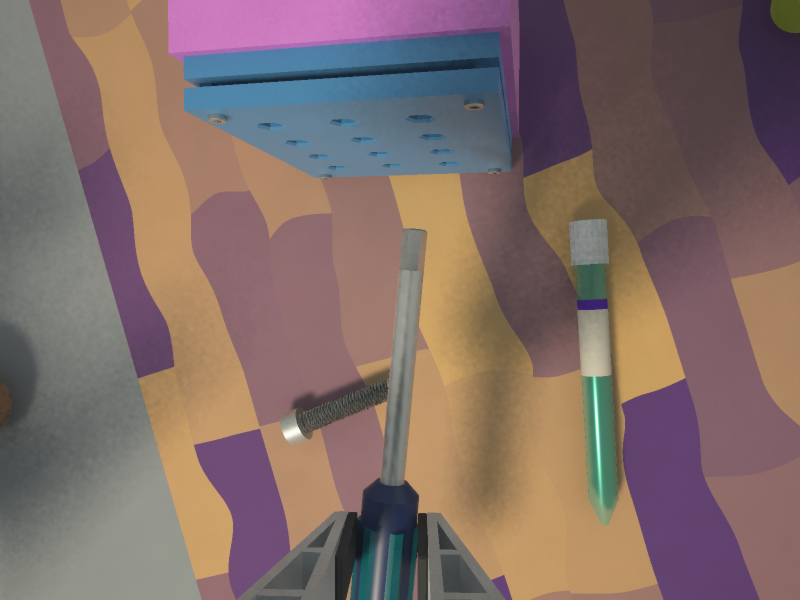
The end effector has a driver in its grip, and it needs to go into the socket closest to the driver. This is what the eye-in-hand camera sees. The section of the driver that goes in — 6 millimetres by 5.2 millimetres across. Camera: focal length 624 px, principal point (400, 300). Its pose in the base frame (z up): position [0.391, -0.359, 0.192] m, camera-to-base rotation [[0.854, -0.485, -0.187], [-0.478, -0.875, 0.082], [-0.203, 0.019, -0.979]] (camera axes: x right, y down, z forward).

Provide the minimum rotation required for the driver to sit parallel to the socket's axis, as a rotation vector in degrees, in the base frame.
[0, 0, 5]

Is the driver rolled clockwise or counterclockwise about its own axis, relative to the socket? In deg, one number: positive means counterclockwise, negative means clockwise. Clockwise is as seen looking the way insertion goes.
-10

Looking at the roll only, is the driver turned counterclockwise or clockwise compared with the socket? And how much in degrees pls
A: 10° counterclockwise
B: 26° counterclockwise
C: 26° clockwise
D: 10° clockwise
D

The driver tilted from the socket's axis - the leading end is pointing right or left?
Right

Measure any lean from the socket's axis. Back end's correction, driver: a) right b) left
a

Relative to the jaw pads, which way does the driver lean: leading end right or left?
Right

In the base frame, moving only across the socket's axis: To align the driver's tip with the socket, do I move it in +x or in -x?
+x

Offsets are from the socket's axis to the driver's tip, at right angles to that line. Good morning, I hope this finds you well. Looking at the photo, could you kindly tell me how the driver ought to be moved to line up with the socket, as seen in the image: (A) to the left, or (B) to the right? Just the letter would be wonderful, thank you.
B

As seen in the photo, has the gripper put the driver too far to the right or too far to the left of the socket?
It has put it too far to the left.

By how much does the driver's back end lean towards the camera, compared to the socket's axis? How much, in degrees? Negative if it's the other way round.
-1

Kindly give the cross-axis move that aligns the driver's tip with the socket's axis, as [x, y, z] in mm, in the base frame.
[1.1, -0.6, 0.0]

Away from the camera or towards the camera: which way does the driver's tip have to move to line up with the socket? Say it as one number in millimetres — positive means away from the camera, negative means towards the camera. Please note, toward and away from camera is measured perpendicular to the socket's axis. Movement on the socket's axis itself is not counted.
0

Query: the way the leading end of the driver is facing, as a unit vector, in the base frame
[0.57, 0.82, 0.00]

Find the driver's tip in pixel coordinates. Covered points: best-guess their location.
(415, 229)

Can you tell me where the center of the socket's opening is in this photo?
(420, 118)

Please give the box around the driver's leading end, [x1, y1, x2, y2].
[403, 228, 426, 230]

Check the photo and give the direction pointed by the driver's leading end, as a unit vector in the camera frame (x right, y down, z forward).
[0.09, -1.00, -0.04]

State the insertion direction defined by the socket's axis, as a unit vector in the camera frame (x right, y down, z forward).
[0.00, -1.00, -0.02]

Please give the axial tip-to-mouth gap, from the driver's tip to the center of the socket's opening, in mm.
27 mm

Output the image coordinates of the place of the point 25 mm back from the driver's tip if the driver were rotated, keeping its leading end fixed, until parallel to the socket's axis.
(414, 332)

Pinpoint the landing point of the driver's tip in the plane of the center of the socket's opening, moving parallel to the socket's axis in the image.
(415, 119)
